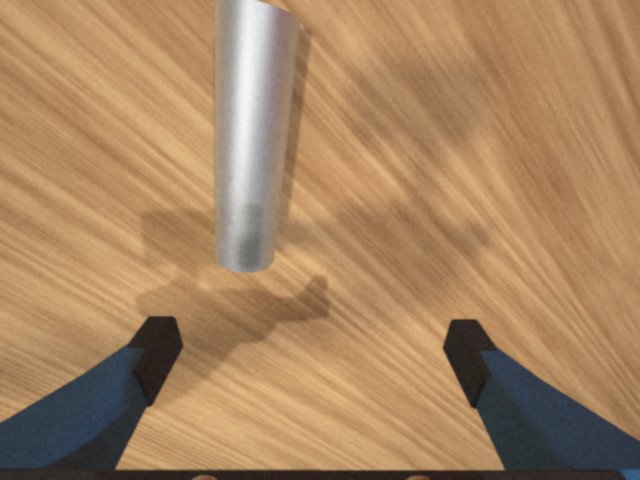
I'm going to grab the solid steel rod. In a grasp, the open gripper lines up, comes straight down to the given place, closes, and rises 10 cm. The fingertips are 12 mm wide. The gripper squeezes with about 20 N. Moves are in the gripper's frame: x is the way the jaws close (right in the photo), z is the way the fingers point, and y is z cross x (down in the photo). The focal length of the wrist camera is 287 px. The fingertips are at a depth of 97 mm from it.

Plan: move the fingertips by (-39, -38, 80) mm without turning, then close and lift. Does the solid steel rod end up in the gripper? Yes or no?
No

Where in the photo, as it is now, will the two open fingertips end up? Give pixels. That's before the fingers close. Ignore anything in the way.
(155, 162) and (327, 165)
